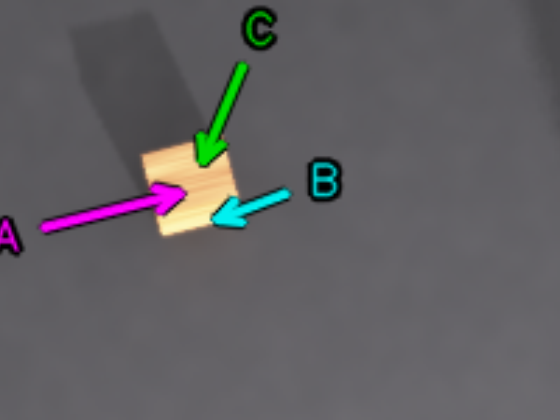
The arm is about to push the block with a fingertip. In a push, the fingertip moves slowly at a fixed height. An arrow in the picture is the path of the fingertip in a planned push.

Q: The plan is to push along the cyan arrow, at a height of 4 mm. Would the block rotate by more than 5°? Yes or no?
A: Yes

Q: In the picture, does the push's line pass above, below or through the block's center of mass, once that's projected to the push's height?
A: Below it

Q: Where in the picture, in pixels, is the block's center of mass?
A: [191, 186]

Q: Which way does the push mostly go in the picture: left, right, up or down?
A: left

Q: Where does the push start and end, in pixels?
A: From [285, 193] to [217, 219]
